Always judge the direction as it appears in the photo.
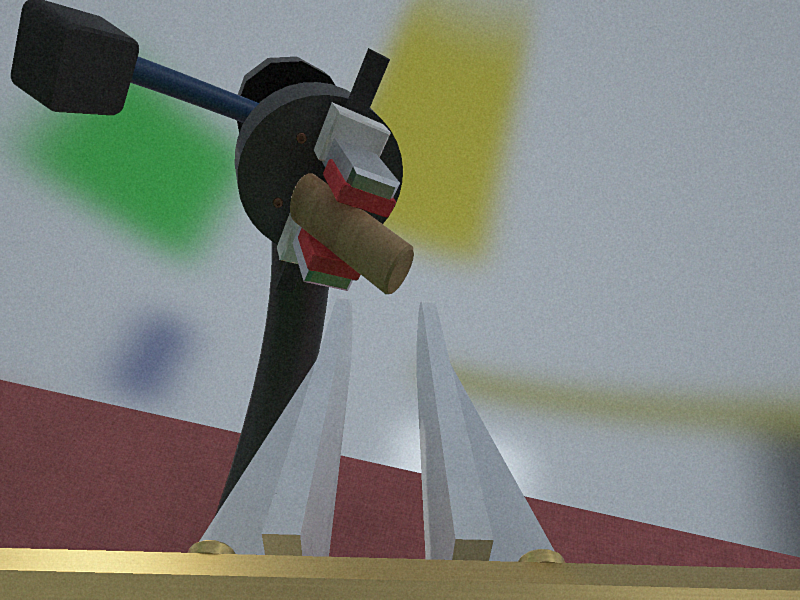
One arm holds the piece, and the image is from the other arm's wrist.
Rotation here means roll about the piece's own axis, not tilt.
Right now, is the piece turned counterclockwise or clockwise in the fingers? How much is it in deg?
Counterclockwise, 16°
